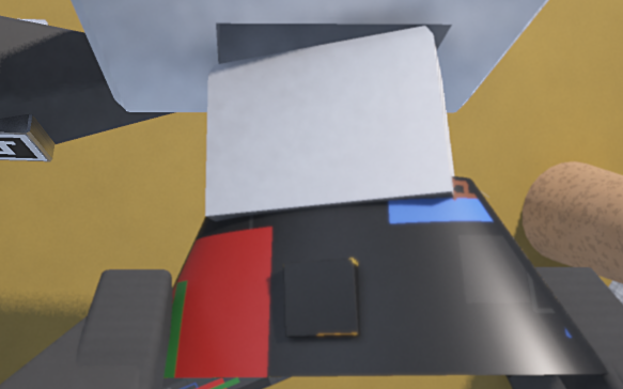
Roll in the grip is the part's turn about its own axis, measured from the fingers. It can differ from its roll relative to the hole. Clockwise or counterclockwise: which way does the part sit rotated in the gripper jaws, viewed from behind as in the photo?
Counterclockwise

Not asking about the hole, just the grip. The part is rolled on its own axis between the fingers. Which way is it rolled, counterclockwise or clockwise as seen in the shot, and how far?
Counterclockwise, 21.7°

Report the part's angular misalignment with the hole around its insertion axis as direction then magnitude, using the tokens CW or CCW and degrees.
CCW 21.7
